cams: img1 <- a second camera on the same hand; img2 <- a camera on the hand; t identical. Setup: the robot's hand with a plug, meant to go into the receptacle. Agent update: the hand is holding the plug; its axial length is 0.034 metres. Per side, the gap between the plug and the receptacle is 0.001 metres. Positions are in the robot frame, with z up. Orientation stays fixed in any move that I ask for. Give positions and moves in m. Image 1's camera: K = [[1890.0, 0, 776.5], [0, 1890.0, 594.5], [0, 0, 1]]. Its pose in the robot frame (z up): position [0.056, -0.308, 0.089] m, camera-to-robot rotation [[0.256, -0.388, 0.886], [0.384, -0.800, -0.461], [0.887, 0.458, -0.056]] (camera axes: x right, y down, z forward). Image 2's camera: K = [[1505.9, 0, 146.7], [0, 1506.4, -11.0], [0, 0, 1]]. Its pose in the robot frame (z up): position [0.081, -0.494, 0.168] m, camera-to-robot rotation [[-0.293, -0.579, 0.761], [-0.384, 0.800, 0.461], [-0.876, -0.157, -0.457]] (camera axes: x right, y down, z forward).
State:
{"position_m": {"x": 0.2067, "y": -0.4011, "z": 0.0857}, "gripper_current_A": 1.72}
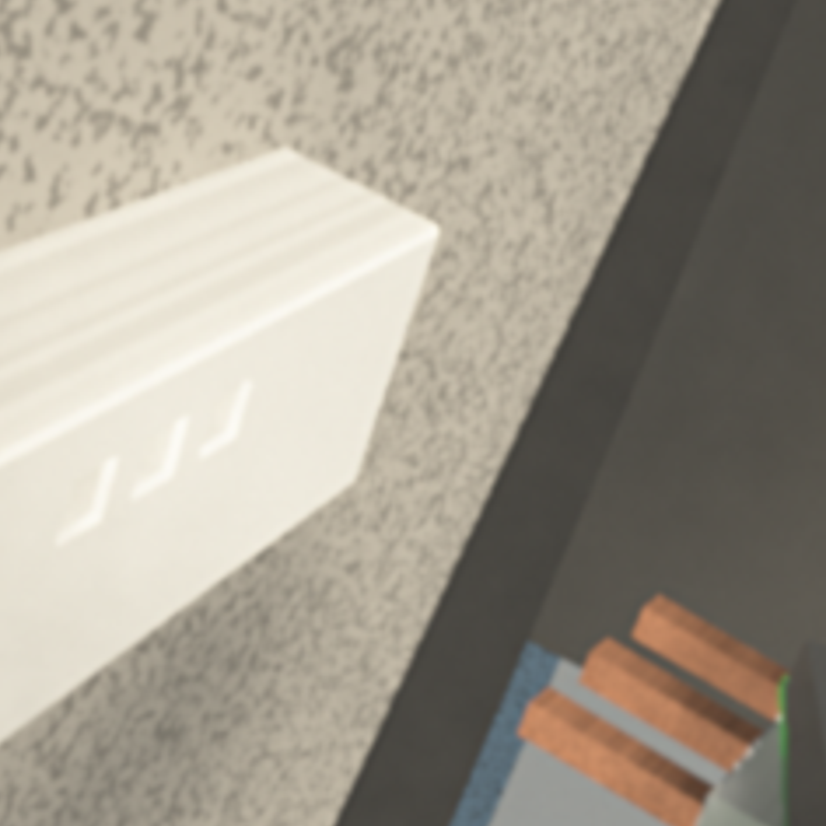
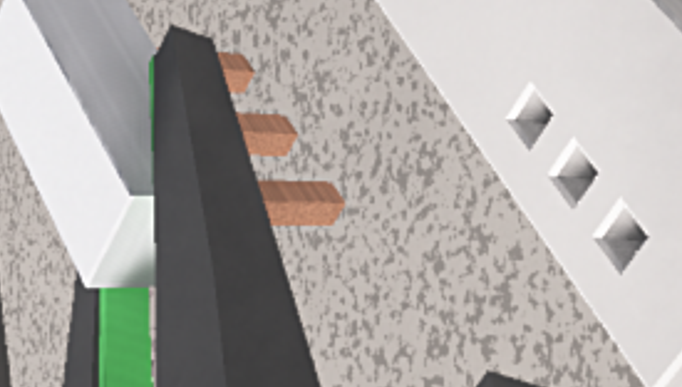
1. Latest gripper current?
1.72 A

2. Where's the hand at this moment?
{"x": 0.2067, "y": -0.4011, "z": 0.0857}

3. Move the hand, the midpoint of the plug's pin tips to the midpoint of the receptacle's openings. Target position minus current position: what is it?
{"x": -0.0016, "y": -0.0014, "z": -0.0452}
